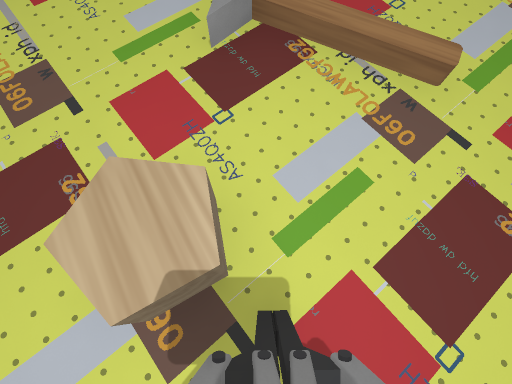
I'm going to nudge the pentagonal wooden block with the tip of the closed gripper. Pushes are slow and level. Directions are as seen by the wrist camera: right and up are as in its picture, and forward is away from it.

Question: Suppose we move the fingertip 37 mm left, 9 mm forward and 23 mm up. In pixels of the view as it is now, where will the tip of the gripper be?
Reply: (199, 268)

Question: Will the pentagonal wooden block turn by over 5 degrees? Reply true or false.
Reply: false
